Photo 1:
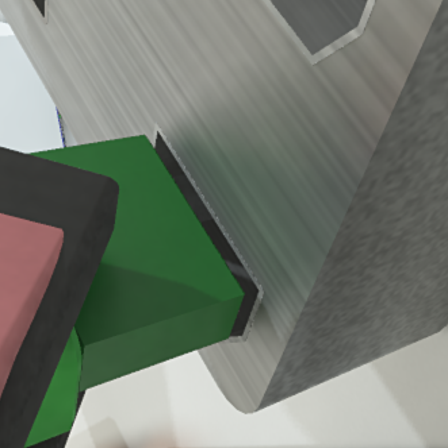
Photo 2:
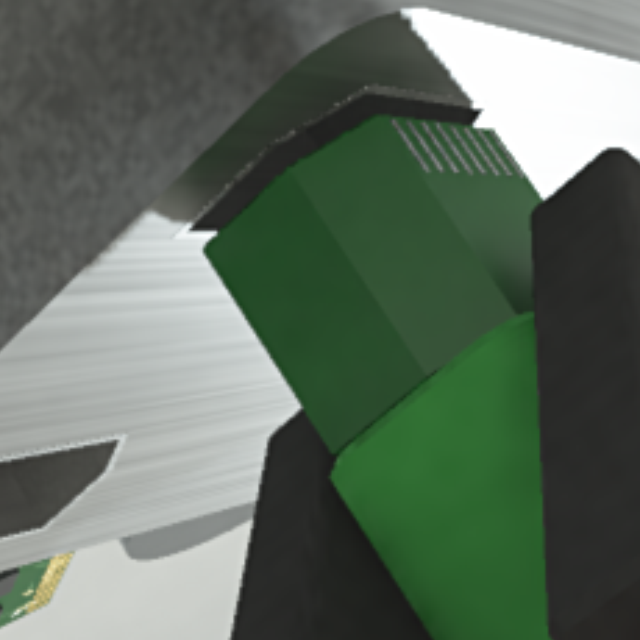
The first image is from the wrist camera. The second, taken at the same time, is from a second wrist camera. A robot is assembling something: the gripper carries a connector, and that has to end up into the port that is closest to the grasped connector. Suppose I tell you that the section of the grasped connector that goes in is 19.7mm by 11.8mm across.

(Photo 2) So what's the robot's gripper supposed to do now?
It's lined up and straight, so slide it straight in.
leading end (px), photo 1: (184, 250)
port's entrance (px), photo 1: (195, 247)
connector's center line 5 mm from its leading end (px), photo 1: (132, 263)
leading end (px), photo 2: (367, 182)
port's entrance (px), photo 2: (357, 167)
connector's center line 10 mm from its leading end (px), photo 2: (461, 322)
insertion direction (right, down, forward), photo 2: [-0.56, -0.80, 0.21]
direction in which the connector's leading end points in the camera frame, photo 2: [-0.56, -0.81, 0.20]
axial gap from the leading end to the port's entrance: 1.1 mm
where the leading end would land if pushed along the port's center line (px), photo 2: (357, 167)
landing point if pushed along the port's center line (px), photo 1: (195, 247)

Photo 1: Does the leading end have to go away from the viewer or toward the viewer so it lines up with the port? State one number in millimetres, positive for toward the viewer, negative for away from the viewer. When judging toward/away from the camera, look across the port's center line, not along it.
0.0

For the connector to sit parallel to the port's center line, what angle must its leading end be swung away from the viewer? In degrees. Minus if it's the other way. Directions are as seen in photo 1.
0

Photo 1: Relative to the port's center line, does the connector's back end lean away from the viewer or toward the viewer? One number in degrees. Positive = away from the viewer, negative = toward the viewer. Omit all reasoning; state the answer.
0
